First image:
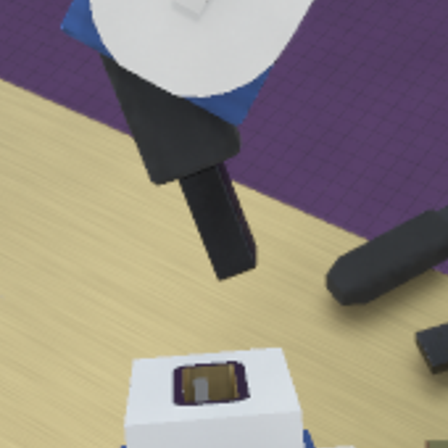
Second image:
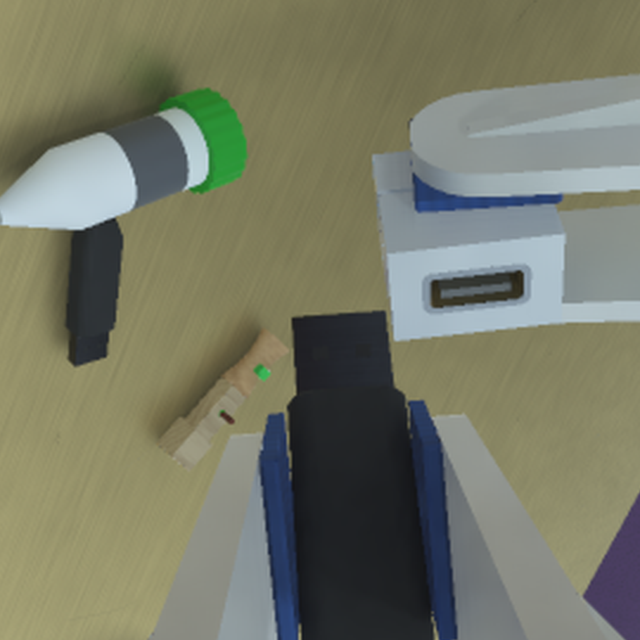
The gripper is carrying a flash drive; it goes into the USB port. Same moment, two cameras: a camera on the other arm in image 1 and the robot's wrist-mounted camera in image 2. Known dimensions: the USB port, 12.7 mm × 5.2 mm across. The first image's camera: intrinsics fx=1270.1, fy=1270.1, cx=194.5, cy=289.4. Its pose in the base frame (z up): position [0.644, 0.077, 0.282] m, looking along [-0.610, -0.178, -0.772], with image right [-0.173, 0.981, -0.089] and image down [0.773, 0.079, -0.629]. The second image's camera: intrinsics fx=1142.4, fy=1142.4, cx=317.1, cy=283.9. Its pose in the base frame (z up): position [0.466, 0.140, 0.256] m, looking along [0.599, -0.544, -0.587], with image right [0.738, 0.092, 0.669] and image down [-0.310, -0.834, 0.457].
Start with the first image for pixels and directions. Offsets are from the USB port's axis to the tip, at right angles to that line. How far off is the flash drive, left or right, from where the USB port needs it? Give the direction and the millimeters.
4.0 mm right
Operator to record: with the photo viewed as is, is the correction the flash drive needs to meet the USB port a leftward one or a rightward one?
Leftward
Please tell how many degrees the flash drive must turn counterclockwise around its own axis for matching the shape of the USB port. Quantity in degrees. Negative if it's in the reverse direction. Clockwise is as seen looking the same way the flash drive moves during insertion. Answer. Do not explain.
3.7
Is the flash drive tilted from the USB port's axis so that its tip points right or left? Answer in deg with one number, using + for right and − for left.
16.9
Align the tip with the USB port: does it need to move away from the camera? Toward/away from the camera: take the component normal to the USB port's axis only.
No
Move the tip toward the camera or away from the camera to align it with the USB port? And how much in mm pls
19.0 mm toward
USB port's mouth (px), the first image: (209, 382)
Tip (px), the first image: (238, 264)
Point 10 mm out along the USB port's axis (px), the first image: (201, 283)
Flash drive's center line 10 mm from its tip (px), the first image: (206, 181)
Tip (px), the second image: (338, 321)
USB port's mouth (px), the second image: (476, 289)
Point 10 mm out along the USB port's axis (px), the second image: (488, 340)
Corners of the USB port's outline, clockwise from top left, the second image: (429, 280), (523, 269), (523, 298), (430, 308)
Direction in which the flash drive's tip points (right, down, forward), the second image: [-0.07, -0.84, 0.54]
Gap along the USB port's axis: 8.0 mm
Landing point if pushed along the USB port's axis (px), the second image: (334, 280)
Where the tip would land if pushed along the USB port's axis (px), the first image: (244, 334)
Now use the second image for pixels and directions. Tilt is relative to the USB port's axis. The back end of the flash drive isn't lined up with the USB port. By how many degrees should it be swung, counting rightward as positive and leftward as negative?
+1.8°
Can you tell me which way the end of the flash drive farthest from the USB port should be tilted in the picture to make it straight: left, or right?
Right
